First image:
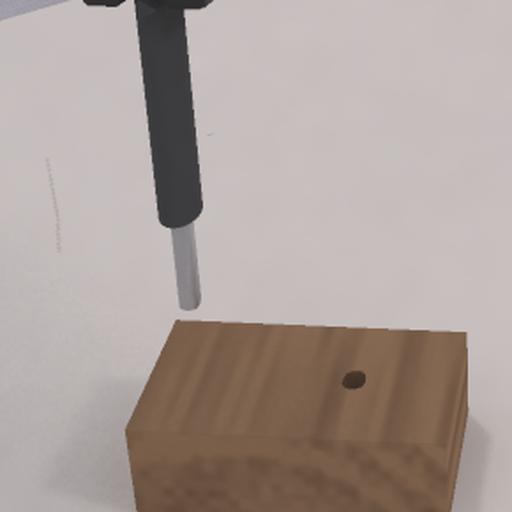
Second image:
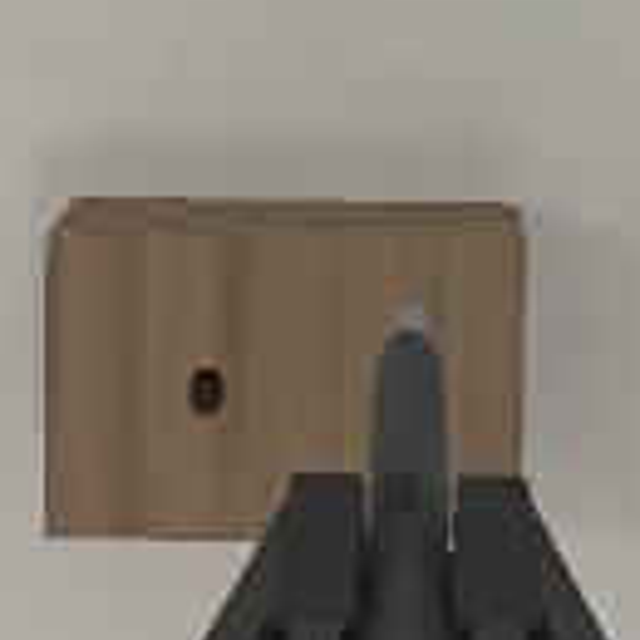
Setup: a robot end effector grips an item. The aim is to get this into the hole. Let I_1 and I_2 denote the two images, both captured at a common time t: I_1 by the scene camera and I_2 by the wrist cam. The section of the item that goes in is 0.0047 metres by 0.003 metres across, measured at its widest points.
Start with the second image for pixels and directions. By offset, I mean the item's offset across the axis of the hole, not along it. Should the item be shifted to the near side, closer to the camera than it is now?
No

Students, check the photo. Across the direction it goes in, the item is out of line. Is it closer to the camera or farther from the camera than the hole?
Closer

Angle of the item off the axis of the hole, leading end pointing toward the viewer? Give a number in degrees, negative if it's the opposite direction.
2
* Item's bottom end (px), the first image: (190, 303)
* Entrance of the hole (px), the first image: (354, 379)
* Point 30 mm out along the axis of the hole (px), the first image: (345, 222)
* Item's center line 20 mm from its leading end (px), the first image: (178, 185)
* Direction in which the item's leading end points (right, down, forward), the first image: [-0.02, 0.88, 0.48]
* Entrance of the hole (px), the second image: (205, 392)
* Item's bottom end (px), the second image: (410, 328)
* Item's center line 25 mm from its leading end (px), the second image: (409, 434)
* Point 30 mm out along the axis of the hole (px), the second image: (168, 505)
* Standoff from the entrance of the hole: 23 mm
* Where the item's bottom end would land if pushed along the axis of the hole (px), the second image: (411, 261)
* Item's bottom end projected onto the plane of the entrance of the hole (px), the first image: (204, 425)

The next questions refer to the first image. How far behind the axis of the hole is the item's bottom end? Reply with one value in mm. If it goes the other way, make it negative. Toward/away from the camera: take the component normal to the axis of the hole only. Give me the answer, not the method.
-9
